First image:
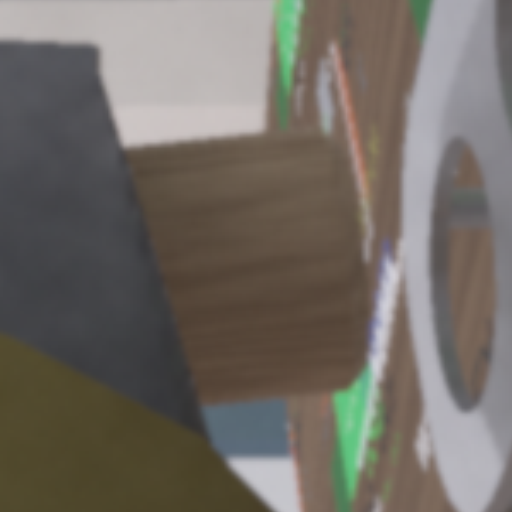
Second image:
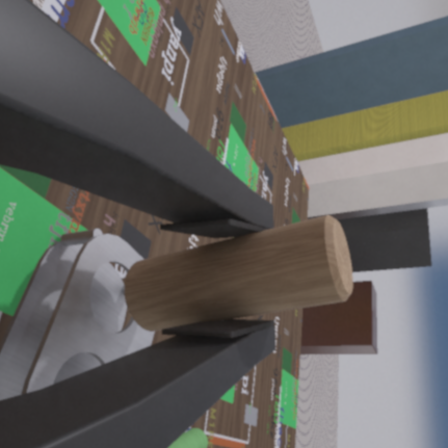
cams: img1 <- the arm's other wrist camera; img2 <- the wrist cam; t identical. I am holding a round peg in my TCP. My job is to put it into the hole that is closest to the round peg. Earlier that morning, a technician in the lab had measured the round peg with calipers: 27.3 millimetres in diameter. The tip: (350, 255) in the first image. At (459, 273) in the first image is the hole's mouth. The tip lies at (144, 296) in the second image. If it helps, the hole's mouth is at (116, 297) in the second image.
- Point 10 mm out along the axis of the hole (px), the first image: (359, 274)
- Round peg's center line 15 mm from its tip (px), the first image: (204, 270)
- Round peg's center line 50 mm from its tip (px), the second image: (265, 272)
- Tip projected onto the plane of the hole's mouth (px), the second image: (123, 297)
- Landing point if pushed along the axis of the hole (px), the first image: (450, 255)
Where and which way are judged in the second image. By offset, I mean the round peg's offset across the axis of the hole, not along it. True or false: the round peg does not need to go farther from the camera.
True
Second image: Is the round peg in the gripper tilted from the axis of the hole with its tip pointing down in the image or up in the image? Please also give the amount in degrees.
Down, 6°
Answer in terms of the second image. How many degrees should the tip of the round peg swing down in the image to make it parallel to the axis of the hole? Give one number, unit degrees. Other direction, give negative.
-6
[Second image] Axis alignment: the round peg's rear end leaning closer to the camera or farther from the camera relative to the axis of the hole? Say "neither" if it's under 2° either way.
neither
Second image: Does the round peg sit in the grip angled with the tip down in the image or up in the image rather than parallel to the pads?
Down
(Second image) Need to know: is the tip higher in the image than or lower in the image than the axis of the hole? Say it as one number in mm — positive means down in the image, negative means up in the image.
+0.4
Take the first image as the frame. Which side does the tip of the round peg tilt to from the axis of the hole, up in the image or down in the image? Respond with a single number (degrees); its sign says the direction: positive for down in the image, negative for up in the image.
-5
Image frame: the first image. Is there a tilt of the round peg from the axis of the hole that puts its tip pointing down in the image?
No
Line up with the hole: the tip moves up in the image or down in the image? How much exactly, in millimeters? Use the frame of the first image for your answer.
Down, 1.9 mm
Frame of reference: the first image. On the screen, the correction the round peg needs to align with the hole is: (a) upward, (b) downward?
(b) downward
